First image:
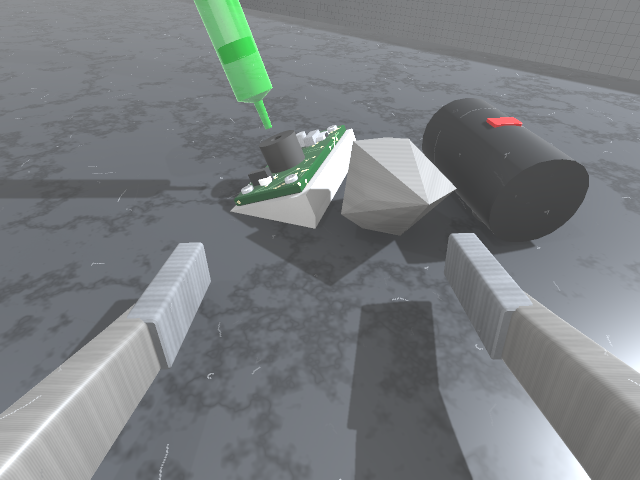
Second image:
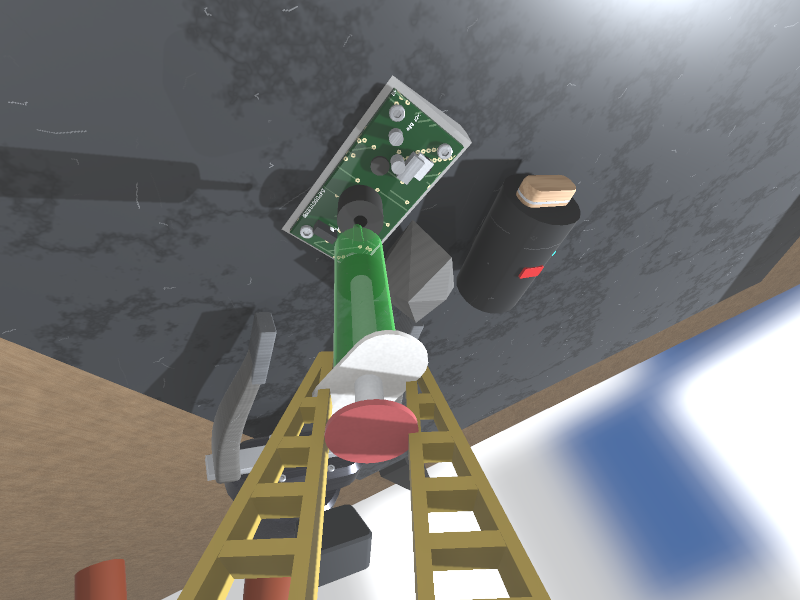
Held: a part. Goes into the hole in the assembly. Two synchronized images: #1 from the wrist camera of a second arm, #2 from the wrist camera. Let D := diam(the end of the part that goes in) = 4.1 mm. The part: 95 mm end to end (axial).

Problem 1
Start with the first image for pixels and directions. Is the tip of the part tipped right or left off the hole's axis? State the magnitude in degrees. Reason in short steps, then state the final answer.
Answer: Tip at x=268, y=127
50 mm back along its center line: x=220, y=10
If it were straight, that would be at x=216, y=11
The difference has a component of 4.0 px right
At about 2.44 px/mm, that's 4.0 / 2.44 = 1.6 mm
Its tail end leans asin(1.6 / 50) = 2° that way, so its tip points left
Answer: 2° left
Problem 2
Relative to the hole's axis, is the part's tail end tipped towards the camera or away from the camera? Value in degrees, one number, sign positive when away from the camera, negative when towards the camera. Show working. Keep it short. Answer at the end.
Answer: If it were straight, the part would be seen about 81° from end-on
It's seen about 83° from end-on
Its tail end leans 83 - 81 = 2° away from the camera, so its tip points towards the camera
Answer: 2
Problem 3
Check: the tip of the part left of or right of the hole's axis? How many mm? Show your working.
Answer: Tip at x=268, y=127, hole at x=276, y=138
Gap along the axis ≈ 5.6 mm
Pushed straight in, it lands at x=273, y=139
Its miss has a component of 2.7 px left
Scale that way ≈ 2.09 px/mm
Offset = 2.7 / 2.09 = 1.3 mm
Answer: 1.3 mm left
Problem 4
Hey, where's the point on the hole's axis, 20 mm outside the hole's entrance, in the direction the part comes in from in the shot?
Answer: x=257, y=96
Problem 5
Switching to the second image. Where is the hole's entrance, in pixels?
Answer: x=360, y=221
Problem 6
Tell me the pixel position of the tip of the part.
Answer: x=357, y=227
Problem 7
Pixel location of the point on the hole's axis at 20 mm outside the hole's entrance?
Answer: x=360, y=249
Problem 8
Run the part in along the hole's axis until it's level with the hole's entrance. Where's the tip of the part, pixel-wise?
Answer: x=357, y=220
